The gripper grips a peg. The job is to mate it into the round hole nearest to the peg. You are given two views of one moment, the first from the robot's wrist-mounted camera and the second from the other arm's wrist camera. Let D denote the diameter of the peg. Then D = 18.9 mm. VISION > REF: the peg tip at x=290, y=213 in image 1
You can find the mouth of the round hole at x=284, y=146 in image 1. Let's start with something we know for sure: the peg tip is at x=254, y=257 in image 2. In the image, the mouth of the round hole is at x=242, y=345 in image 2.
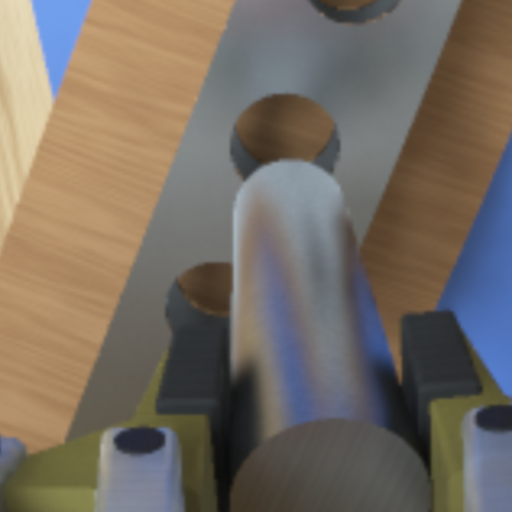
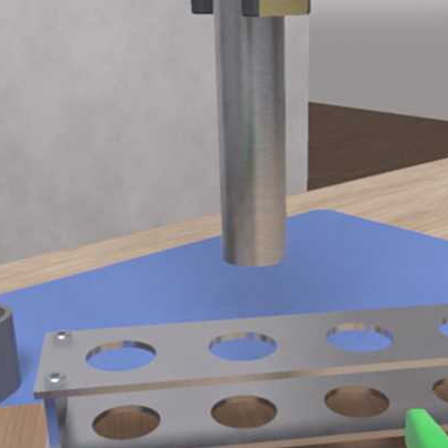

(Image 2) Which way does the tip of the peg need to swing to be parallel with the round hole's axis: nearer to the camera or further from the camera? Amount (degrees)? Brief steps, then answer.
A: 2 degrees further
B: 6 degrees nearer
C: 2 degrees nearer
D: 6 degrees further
If it were straight, the peg would be seen about 71° from end-on
It's seen about 73° from end-on
Its tail end leans 73 - 71 = 2° further from the camera, so its tip points nearer to the camera
=> A
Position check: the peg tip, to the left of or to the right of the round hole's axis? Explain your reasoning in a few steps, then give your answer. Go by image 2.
Tip at x=254, y=257, round hole at x=242, y=345
Gap along the axis ≈ 27.3 mm
Pushed straight in, it lands at x=255, y=341
Its miss has a component of 12.9 px to the right
Scale that way ≈ 3.28 px/mm
Offset = 12.9 / 3.28 = 3.9 mm
=> Right
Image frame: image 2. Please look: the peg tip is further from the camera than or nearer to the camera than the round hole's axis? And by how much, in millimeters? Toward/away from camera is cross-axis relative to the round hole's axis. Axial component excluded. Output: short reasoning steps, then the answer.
Image 2: tip at x=254, y=257, round hole at x=242, y=345
Image 1: tip at x=290, y=213, round hole at x=284, y=146
Let g be the gap along the axis, d the offset away from image 2's camera, and s the offset to the right in image 2
s ≈ 3.9 mm
In image 2 it looks 26.0 mm out along the axis: 0.9 g + 0.43 d = 26.0
In image 1 it looks 0.9 mm across the axis (right is positive): 0.87 d - 0.49 s = 0.9
Solving: g = 27.3 mm, d = 3.2 mm
=> Further, 3.2 mm
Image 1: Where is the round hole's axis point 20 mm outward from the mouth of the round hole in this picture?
x=284, y=173
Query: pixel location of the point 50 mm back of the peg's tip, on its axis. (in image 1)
x=306, y=329
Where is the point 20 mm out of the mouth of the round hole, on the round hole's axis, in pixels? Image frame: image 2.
x=241, y=284
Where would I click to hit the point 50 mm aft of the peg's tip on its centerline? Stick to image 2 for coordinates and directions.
x=250, y=81
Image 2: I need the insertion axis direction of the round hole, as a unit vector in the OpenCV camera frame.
[0.01, 0.93, 0.37]
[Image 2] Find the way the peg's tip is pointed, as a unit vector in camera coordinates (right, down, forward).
[0.02, 0.94, 0.34]
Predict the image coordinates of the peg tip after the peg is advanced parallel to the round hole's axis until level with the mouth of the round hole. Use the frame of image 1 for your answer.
x=289, y=171
